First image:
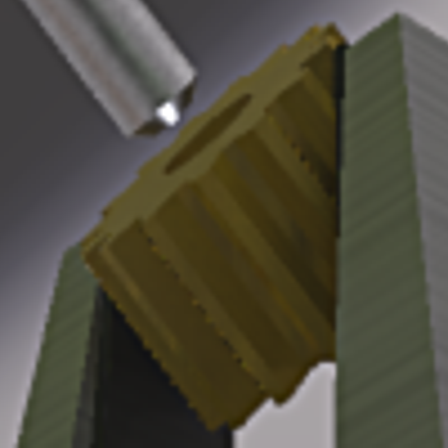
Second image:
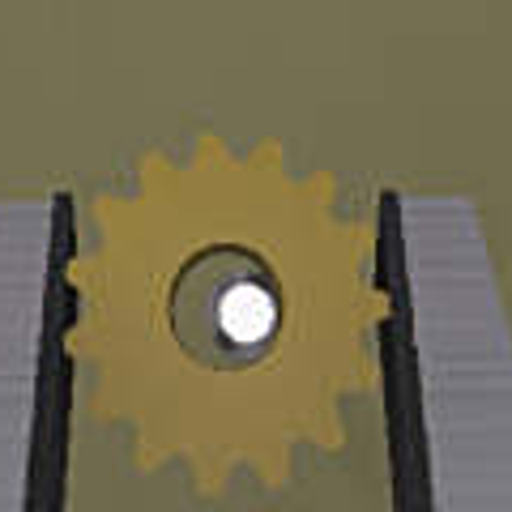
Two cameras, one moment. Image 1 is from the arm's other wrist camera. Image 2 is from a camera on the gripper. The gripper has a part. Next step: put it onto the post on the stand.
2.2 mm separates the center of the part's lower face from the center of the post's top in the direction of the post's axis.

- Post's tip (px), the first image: (172, 118)
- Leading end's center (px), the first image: (207, 133)
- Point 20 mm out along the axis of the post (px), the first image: (361, 367)
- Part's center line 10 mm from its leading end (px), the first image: (302, 257)
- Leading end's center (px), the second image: (225, 312)
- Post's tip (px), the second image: (246, 313)
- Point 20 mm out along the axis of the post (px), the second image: (249, 306)
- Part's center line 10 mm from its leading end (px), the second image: (226, 307)
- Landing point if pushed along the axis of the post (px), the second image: (225, 312)
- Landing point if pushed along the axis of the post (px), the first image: (187, 106)
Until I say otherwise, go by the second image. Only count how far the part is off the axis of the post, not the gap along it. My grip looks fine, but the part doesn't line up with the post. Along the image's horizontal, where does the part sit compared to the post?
To the left of it.
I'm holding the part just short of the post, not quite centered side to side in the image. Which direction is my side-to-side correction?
Rightward.
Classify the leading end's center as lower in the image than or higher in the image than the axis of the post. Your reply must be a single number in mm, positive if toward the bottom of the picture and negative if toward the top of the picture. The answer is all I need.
0
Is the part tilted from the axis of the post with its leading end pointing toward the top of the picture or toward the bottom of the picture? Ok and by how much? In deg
0 degrees
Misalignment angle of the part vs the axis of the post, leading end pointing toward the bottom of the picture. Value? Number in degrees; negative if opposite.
0
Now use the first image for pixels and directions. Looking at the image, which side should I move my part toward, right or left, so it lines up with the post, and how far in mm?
Left, 1 mm
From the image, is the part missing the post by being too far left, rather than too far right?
No
